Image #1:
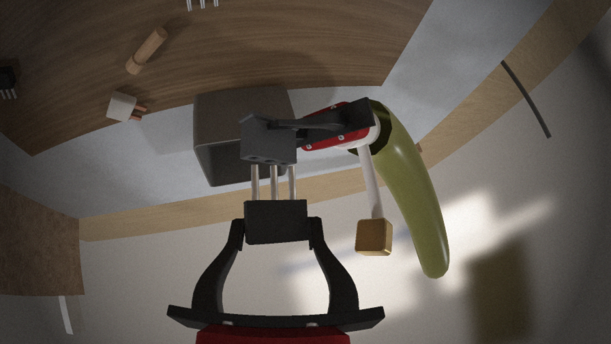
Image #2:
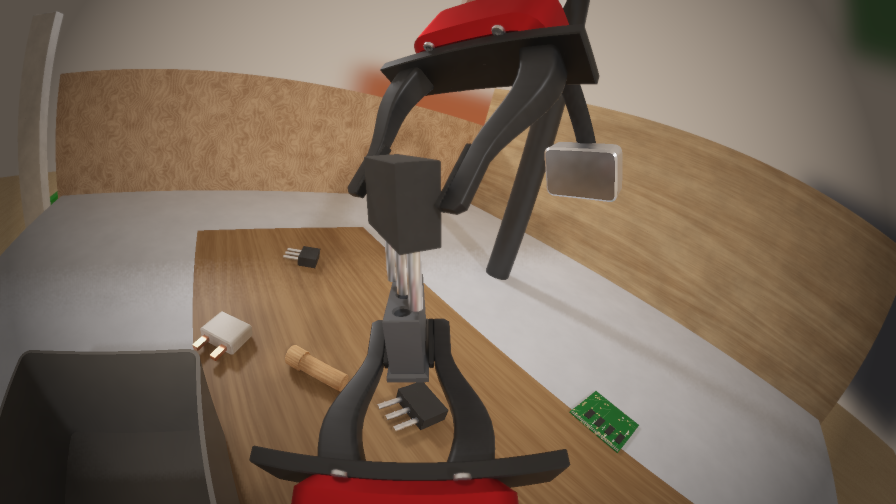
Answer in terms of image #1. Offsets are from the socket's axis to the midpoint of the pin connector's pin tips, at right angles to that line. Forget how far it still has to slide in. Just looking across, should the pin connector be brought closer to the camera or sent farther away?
closer
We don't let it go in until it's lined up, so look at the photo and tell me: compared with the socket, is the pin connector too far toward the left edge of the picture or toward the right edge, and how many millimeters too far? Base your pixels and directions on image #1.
Toward the right edge, 2 mm
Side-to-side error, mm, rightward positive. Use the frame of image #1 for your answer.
2 mm
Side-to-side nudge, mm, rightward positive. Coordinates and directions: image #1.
-2 mm
